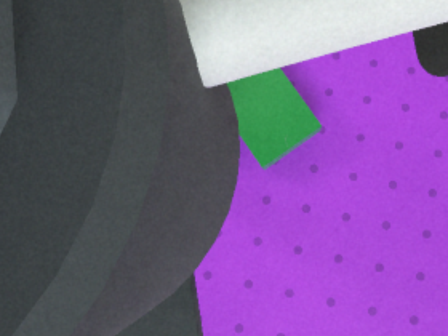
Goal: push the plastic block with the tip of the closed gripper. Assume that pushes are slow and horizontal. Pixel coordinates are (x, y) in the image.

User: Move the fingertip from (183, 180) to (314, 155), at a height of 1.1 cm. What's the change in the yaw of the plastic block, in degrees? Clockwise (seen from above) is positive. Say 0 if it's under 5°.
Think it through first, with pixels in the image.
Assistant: In the image, it goes mostly right.
The center of mass is at (262, 106).
The push's line passes below the center of mass.
Pushing right, below the center of mass, turns it counterclockwise.
Answer: -36
